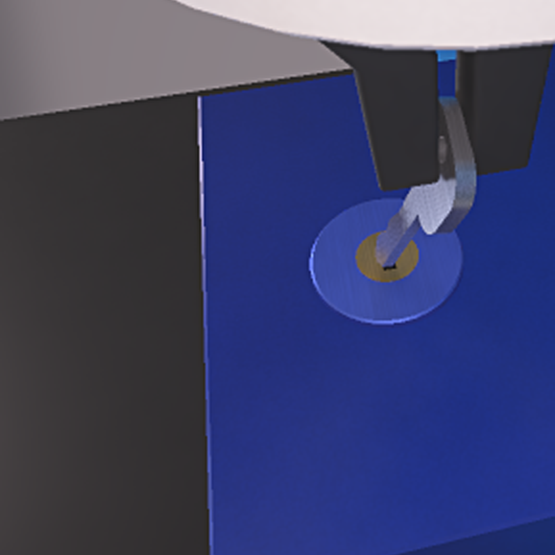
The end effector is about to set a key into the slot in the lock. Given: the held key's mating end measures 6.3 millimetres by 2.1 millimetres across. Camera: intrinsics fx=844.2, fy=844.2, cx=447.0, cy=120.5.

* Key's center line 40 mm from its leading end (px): (444, 159)
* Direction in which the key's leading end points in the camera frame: [-0.30, 0.50, 0.81]

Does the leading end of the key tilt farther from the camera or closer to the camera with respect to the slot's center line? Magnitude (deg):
Farther, 16°

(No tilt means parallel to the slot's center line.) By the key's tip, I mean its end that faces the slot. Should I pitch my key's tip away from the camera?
No.

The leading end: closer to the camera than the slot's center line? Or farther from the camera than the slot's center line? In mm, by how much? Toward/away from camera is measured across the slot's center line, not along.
Closer, 2.1 mm

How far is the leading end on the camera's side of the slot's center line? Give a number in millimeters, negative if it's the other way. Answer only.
2.1
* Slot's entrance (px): (387, 255)
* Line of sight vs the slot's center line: 37°

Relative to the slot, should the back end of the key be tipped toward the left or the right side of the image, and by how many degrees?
Toward the left side, 16 degrees
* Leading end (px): (381, 256)
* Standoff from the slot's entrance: 2.9 mm
